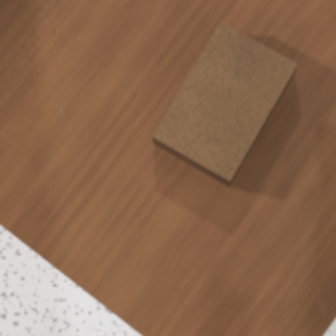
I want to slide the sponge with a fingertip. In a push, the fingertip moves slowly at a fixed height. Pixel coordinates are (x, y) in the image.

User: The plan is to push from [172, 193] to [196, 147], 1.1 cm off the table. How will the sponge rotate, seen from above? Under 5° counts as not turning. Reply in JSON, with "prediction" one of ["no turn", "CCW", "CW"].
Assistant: {"prediction": "no turn"}
